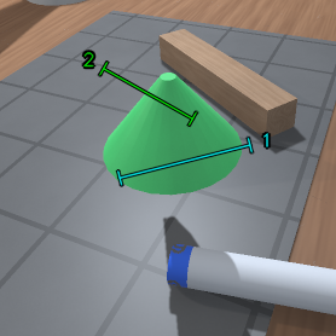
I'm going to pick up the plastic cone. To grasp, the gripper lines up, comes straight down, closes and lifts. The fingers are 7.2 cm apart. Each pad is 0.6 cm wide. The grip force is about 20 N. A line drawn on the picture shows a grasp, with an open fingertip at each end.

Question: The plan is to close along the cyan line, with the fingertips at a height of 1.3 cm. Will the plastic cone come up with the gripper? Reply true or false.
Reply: false
